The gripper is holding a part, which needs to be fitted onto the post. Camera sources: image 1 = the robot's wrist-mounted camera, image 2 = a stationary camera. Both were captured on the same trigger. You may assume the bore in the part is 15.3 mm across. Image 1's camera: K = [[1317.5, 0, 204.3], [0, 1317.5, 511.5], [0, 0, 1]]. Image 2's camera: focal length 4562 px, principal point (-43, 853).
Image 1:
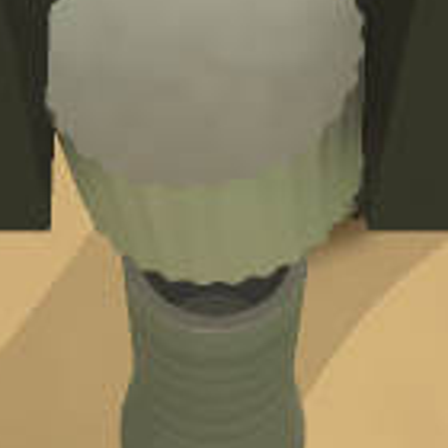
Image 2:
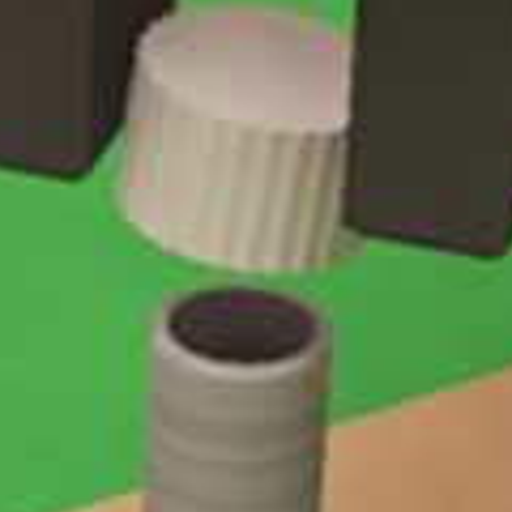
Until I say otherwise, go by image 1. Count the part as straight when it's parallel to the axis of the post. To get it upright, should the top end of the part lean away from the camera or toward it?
away
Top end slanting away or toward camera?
toward
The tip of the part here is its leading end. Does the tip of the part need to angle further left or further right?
Further left
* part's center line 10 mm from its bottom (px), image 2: (264, 93)
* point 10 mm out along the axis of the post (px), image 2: (247, 216)
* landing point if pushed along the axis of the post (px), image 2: (236, 330)
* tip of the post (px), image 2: (241, 326)
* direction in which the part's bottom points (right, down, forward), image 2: [-0.13, 0.79, 0.60]
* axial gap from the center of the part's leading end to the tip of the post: 11.2 mm
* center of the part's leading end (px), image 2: (243, 206)
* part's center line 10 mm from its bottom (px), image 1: (202, 67)
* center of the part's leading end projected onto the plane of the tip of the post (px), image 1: (217, 239)
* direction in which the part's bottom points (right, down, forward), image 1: [0.11, 0.30, 0.95]
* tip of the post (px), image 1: (215, 247)
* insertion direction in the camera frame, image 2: [-0.01, 0.80, 0.60]
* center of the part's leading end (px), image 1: (219, 154)
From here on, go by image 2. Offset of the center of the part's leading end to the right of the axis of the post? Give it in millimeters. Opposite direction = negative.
-0.4
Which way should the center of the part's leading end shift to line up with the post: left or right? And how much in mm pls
right, 0.4 mm
